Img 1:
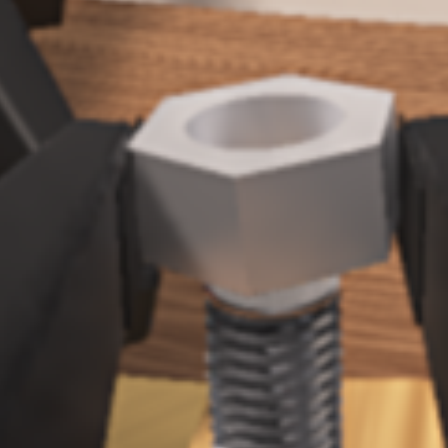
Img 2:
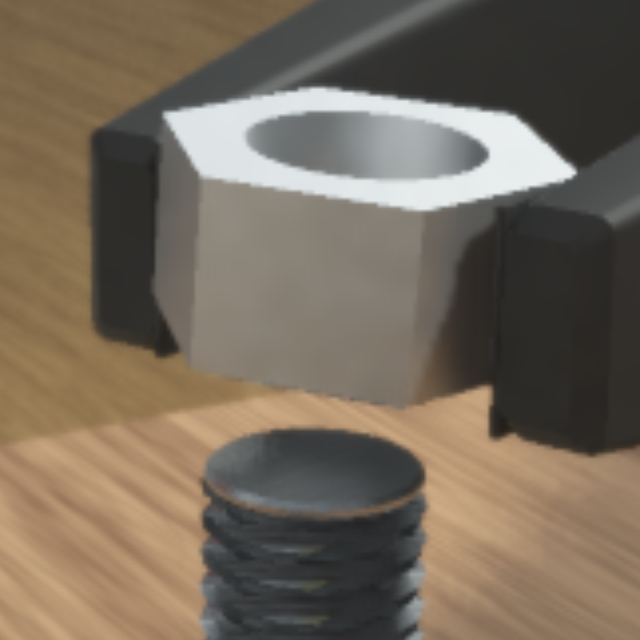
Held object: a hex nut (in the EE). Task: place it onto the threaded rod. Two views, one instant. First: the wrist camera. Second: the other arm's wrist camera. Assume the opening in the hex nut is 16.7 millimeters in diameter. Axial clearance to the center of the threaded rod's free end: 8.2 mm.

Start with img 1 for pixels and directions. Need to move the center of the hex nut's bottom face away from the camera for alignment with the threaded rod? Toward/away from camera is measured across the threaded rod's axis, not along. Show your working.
Img 1: bottom at [276, 234], threaded rod at [271, 278]
Img 2: bottom at [351, 331], threaded rod at [315, 463]
Let g be the gap along the axis, d the offset away from img 1's camera, and s the offset to the right in img 1
s ≈ 0.7 mm
In img 1 it looks 4.9 mm out along the axis: 0.88 g + 0.47 d = 4.9
In img 2 it looks 9.3 mm out along the axis: 0.93 g - 0.29 d + 0.21 s = 9.3
Solving: g = 8.3 mm, d = -5.1 mm
=> yes
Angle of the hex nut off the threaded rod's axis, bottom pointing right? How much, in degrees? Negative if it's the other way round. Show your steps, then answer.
Bottom at [276, 234]
10 mm back along its center line: [267, 151]
If it were straight, that would be at [273, 151]
The difference has a component of 6.0 px left
At about 9.55 px/mm, that's 6.0 / 9.55 = 0.6 mm
Its top leans asin(0.6 / 10) = 3° that way, so its bottom points right
=> +3
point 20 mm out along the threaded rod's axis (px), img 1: [266, 120]
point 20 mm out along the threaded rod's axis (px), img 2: [321, 183]
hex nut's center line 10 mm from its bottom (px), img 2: [362, 194]
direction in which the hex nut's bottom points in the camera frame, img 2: [-0.06, 0.94, 0.33]
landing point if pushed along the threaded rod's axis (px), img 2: [348, 442]
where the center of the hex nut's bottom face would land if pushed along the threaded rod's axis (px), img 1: [278, 298]
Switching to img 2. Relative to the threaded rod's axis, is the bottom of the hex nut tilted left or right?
left
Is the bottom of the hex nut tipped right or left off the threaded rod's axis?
left
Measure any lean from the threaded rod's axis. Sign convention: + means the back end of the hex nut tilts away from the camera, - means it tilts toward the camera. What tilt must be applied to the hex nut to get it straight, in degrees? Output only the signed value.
+2
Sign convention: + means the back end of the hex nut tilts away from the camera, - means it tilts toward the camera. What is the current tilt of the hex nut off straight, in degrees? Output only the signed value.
-2
